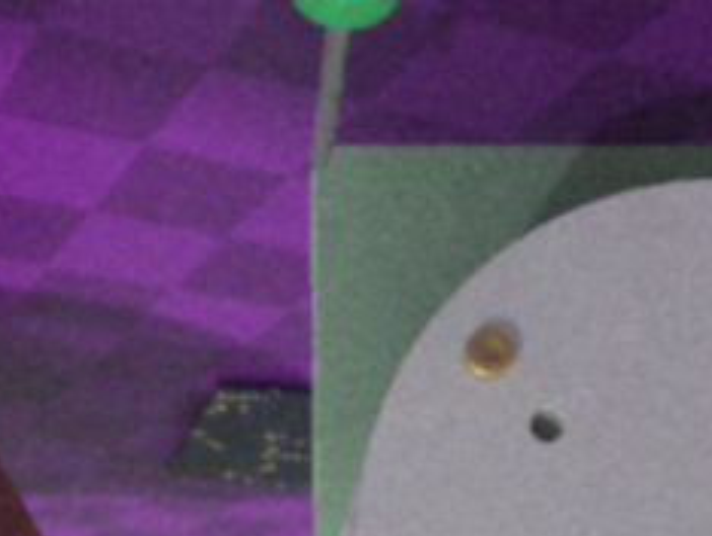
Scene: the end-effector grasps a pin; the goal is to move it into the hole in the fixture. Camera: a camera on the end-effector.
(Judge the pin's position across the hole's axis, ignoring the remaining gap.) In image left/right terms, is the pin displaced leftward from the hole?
Yes
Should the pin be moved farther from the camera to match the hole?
No
